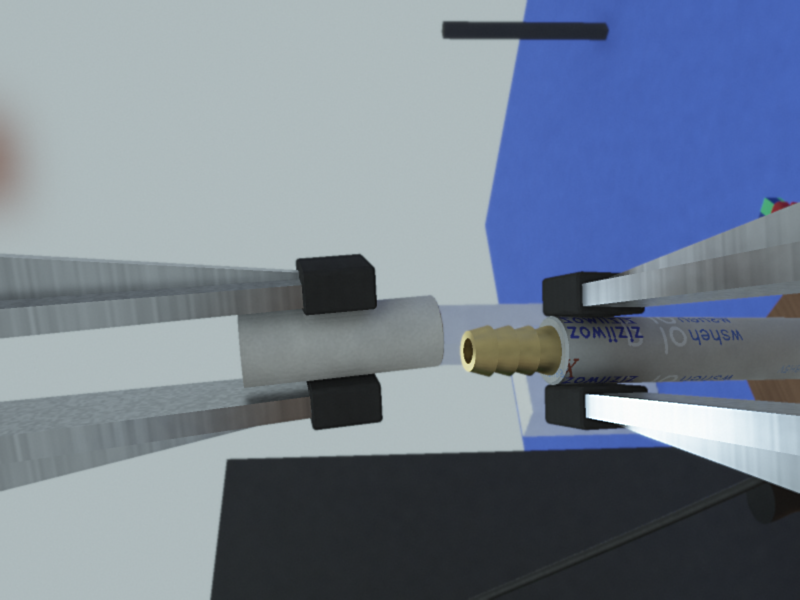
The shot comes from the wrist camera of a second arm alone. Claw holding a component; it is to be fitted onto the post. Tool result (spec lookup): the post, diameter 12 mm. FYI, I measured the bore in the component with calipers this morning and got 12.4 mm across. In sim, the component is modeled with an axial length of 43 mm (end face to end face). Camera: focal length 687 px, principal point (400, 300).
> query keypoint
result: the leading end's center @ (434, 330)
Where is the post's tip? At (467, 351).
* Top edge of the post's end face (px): (467, 330)
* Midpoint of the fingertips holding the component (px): (372, 335)
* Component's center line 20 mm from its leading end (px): (348, 339)
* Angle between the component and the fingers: 0.0°
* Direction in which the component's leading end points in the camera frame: [0.98, -0.09, 0.20]
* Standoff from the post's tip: 7.6 mm
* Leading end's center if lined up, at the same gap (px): (436, 351)
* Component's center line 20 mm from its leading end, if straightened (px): (349, 330)
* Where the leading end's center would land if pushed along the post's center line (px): (465, 330)

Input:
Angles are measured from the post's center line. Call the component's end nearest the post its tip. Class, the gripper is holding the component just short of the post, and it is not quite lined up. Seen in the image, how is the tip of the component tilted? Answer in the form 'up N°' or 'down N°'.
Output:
up 5.5°

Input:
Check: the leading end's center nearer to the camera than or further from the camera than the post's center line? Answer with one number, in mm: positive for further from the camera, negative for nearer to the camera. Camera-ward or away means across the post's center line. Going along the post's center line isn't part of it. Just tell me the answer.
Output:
1.3

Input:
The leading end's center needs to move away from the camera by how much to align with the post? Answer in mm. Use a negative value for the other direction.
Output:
-1.3

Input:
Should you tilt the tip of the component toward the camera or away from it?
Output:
away

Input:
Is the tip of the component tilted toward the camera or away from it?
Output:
toward
